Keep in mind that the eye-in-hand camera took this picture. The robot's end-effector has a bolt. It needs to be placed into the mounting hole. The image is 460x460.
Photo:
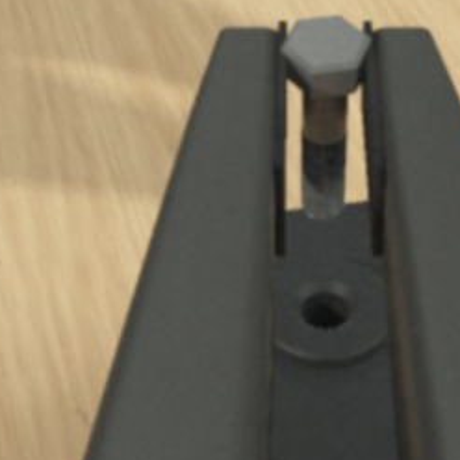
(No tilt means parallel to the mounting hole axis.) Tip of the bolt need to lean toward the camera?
Yes

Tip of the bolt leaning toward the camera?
No

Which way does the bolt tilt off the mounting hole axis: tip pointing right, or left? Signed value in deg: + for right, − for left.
0
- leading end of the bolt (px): (322, 202)
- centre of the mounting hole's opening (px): (325, 304)
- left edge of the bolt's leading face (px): (300, 202)
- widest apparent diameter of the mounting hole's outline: 51 px
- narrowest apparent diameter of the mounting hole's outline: 38 px
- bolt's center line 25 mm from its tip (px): (325, 65)
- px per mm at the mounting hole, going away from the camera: 5.3
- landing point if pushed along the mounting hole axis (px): (321, 308)
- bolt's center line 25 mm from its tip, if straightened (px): (324, 43)
